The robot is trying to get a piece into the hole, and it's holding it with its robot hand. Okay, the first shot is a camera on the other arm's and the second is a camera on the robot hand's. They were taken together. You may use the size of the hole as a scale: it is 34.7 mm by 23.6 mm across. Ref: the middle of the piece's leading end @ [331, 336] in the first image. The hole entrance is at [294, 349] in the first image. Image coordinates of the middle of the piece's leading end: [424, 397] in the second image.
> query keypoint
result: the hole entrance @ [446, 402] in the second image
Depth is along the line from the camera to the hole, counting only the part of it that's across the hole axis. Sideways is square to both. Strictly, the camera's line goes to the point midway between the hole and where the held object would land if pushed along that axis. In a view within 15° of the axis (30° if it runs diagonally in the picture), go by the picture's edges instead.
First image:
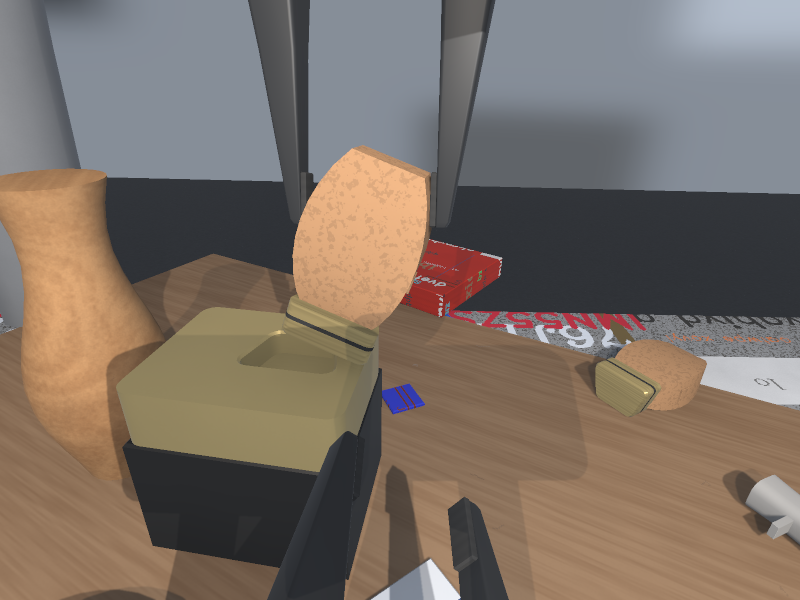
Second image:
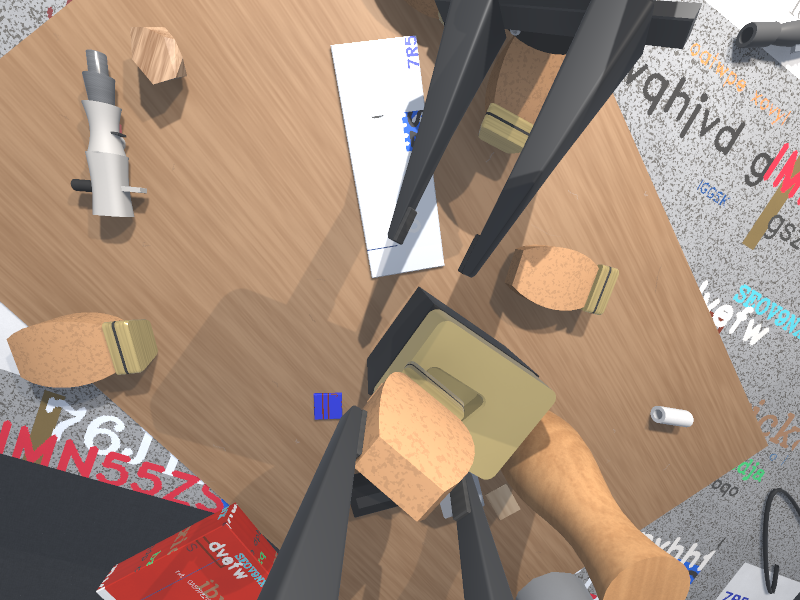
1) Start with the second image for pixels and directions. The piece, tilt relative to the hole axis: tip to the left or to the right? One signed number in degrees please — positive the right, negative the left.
12
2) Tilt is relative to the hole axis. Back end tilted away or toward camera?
toward
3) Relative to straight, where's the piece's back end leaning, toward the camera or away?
It's leaning toward the camera.
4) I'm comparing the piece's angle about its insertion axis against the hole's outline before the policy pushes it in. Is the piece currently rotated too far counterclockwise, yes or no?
No.
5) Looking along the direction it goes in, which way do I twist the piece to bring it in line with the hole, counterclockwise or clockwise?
Twist it 2° counterclockwise.
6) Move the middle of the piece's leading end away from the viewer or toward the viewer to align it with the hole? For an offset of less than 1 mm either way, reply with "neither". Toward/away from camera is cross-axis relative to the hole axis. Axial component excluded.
Away
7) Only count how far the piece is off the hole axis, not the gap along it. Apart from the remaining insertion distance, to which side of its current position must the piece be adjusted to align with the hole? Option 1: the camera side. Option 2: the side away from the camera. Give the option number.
2
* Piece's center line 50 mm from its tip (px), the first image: [375, 210]
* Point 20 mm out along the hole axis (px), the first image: [290, 302]
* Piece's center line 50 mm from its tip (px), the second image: [407, 449]
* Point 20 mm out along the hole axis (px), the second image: [456, 424]
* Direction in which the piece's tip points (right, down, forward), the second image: [0.17, -0.09, 0.98]
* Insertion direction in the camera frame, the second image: [-0.12, -0.24, 0.96]
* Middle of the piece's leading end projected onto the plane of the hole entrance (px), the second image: [422, 390]
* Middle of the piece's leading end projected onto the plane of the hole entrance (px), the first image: [332, 352]
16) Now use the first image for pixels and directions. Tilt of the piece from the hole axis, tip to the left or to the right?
Left
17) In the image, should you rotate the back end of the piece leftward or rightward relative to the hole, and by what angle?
Leftward, 18°
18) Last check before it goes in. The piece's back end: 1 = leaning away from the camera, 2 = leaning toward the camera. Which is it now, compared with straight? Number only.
2
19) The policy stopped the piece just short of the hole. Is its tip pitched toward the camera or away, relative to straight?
Its tip is pitched away from the camera.
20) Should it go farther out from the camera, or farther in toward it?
Farther out from the camera, 3.9 mm.
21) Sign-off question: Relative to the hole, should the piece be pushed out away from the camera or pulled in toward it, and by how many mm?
Out away from the camera, 3.9 mm
